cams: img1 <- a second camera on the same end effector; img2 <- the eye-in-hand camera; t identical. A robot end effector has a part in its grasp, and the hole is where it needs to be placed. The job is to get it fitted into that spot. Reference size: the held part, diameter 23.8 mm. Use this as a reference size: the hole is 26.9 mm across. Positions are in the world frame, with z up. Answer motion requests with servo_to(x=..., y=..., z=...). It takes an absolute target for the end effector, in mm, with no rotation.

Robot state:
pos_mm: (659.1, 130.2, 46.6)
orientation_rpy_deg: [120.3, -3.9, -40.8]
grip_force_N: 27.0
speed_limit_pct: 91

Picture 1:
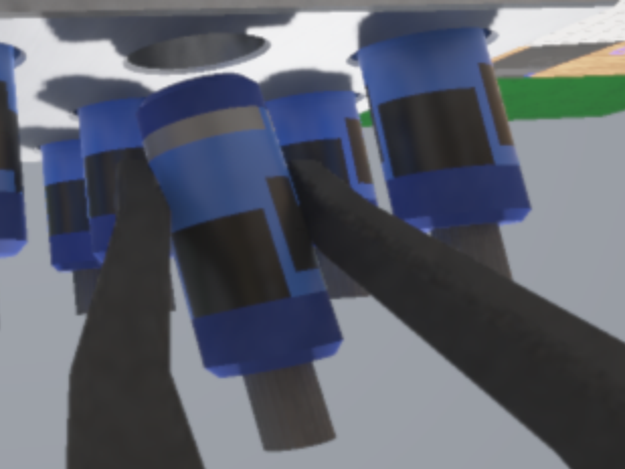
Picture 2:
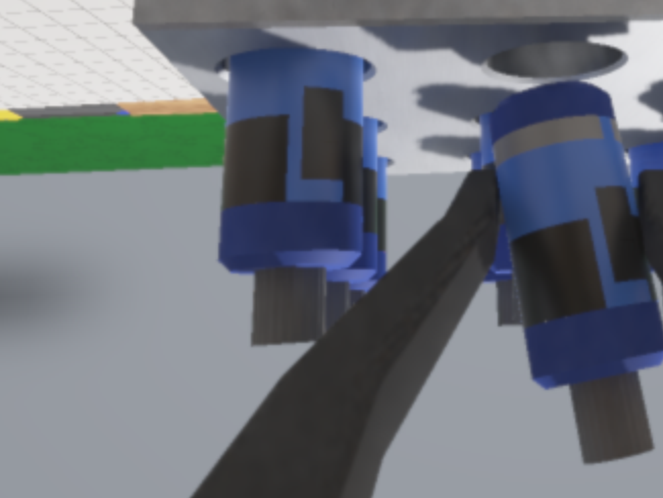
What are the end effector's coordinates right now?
(659.1, 130.2, 46.6)

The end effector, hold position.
servo_to(x=659.1, y=130.2, z=46.6)

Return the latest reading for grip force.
27.0 N
